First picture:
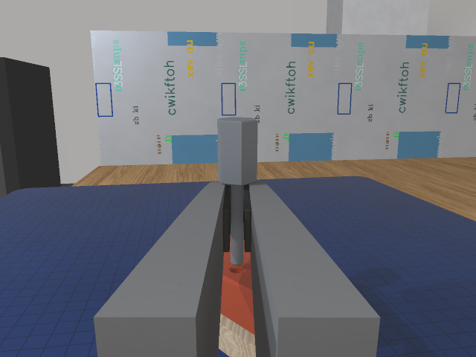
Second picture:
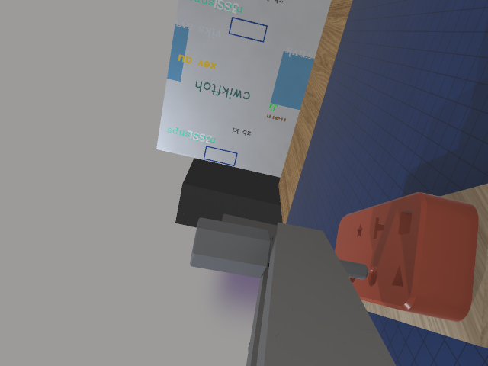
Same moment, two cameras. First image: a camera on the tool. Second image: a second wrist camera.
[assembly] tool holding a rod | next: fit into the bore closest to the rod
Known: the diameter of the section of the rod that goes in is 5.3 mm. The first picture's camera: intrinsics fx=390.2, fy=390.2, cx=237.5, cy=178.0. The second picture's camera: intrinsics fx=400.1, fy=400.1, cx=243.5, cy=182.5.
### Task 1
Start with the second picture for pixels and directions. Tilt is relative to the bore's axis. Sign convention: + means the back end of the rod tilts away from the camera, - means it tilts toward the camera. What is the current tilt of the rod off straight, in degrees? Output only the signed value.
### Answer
-3
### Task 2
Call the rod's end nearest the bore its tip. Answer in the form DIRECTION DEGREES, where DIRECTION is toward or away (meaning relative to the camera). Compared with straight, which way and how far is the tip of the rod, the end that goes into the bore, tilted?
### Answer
away 3
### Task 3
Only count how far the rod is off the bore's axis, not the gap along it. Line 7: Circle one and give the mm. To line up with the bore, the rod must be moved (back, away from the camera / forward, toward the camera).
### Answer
Forward, toward the camera, 1 mm
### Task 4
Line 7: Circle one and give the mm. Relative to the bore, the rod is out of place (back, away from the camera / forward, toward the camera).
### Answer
Back, away from the camera, 1 mm
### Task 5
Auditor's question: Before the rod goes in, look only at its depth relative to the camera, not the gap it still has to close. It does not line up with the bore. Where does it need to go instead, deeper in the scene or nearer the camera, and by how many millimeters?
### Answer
Nearer the camera, 1 mm
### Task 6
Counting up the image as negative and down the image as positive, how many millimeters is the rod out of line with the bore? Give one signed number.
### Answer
-1 mm
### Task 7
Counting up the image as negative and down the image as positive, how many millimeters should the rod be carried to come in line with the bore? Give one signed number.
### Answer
+1 mm
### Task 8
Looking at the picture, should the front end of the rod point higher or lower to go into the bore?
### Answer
lower
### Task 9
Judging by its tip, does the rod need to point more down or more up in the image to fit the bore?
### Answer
down
